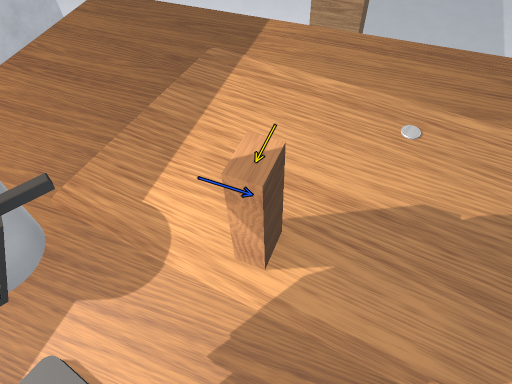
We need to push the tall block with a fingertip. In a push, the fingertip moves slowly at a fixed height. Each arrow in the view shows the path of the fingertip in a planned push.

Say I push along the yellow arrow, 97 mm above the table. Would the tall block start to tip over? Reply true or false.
true
